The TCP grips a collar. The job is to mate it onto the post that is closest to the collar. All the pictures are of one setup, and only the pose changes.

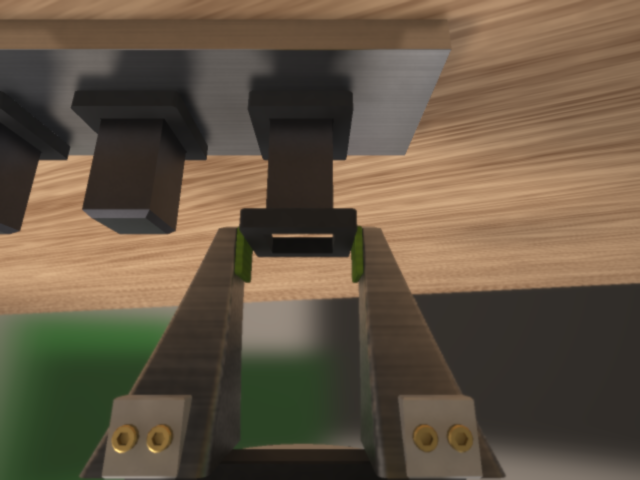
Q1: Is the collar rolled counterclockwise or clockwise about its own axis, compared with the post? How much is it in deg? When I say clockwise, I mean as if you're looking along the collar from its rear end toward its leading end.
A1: 0°

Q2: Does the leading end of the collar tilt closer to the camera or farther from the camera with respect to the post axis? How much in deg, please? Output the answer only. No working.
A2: 0°

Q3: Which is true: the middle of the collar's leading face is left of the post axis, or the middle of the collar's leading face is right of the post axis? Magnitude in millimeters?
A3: 0.0 mm

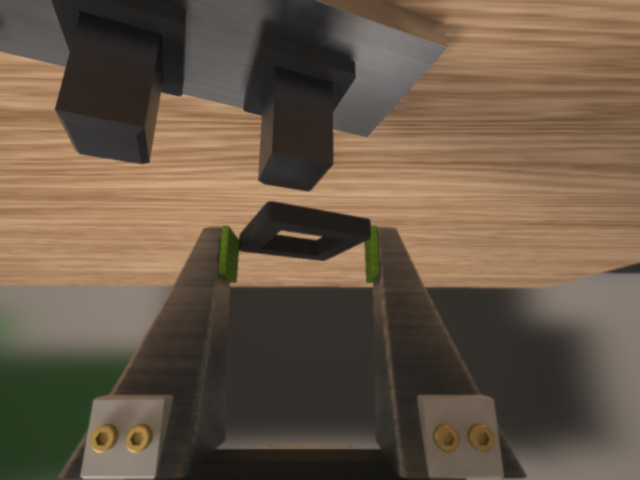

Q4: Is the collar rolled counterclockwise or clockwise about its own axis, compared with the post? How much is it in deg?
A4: 5° clockwise

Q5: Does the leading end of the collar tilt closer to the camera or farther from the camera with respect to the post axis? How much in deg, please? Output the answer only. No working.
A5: 0°

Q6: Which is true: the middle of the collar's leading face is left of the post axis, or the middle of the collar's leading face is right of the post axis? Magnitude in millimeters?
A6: 2.9 mm right

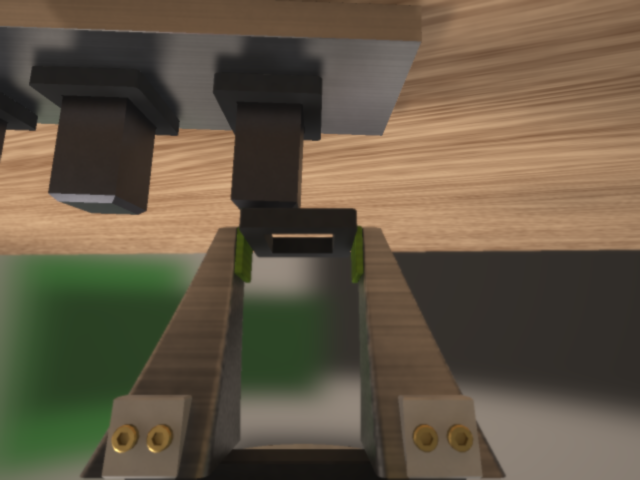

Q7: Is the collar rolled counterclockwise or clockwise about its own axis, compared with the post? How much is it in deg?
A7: 1° counterclockwise

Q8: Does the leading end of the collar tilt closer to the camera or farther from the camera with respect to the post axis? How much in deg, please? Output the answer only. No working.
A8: 9° farther

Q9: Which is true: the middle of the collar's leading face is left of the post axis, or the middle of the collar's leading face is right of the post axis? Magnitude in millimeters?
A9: 11.4 mm right
